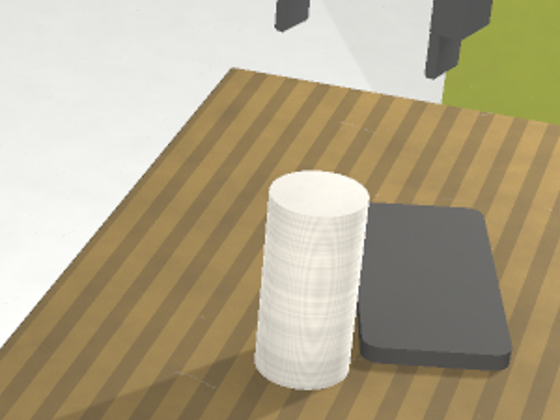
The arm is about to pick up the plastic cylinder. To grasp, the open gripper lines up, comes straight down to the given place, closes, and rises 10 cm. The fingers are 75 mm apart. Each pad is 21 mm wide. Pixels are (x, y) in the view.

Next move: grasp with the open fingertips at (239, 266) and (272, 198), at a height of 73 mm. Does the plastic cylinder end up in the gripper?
No
